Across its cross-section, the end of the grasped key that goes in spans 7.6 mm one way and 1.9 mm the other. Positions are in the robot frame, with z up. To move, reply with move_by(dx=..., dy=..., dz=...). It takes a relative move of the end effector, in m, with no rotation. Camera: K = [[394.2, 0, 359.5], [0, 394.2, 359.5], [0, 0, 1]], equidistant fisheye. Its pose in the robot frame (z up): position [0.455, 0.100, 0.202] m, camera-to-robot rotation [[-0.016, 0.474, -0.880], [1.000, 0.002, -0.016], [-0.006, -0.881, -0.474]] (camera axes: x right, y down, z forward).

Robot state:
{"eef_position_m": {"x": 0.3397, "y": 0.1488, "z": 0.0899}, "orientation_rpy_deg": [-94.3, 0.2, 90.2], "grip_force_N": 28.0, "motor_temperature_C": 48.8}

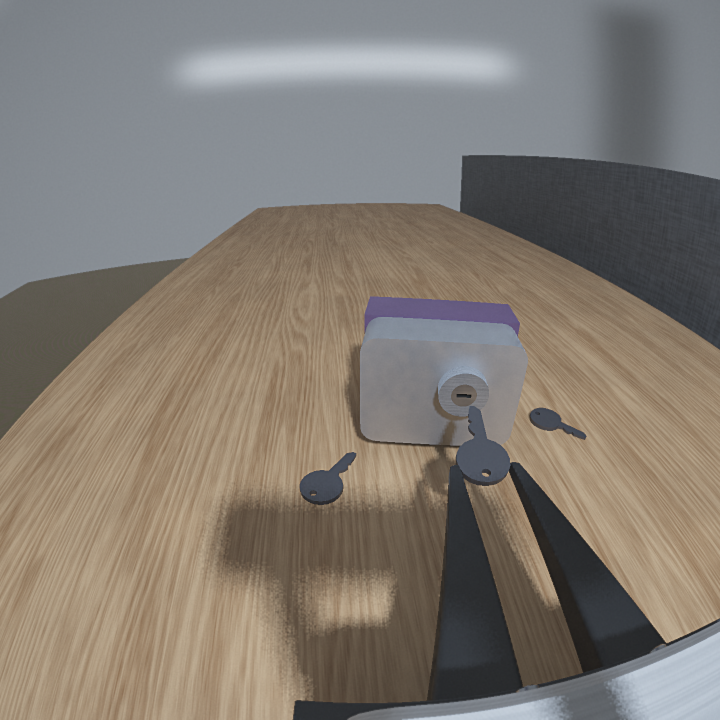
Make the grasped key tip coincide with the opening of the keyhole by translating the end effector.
move_by(dx=-0.0160, dy=0.0002, dz=-0.0040)
